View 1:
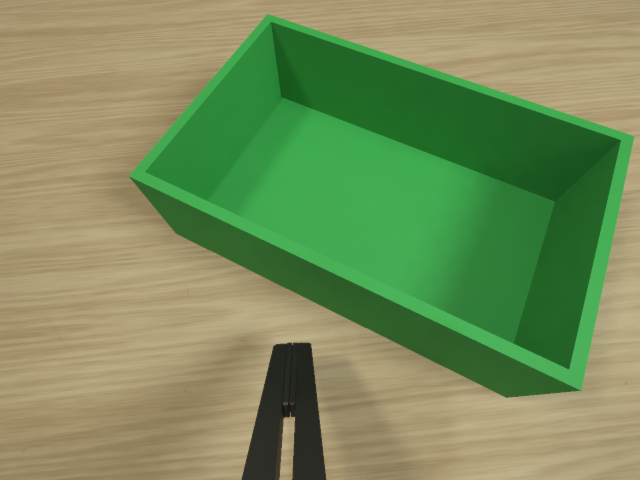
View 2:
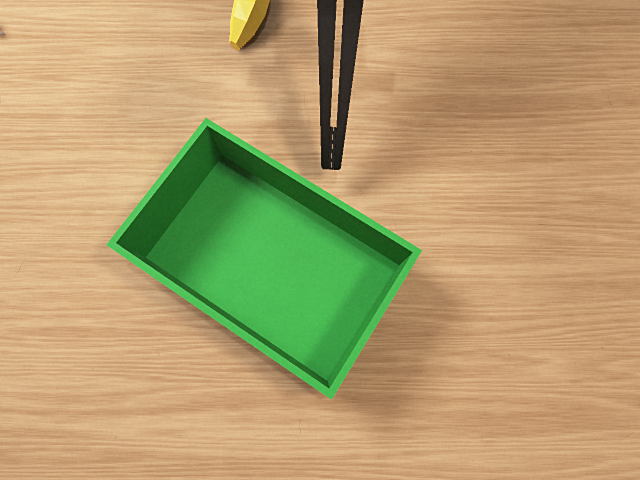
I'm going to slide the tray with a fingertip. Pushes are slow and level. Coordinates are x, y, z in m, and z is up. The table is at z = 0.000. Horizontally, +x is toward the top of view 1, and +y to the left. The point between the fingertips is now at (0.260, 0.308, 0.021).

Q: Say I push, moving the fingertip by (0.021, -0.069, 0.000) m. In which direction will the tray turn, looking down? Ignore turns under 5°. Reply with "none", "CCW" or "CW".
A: CCW

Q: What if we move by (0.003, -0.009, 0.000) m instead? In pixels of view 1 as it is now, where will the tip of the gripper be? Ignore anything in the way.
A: (319, 339)
